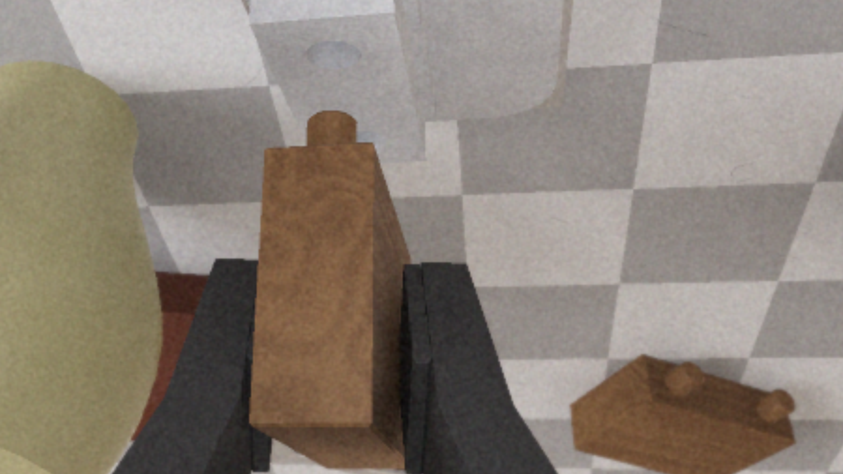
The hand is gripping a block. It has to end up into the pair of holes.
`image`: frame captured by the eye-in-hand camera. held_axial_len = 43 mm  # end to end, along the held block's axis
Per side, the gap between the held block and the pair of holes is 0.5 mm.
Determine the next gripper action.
It's lined up and straight, so push it straight in.

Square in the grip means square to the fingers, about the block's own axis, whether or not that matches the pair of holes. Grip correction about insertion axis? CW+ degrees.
+10°

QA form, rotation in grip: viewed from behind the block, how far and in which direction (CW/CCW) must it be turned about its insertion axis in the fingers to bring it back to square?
10° CW
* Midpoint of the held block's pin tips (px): (349, 162)
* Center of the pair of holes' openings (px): (349, 102)
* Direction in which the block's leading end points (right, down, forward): [0.03, -0.92, 0.39]
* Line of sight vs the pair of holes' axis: 63°
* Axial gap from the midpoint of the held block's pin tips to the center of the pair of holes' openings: 10.4 mm
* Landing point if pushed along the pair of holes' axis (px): (350, 101)
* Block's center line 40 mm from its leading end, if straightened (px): (345, 431)
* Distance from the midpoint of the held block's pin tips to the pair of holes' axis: 0.2 mm
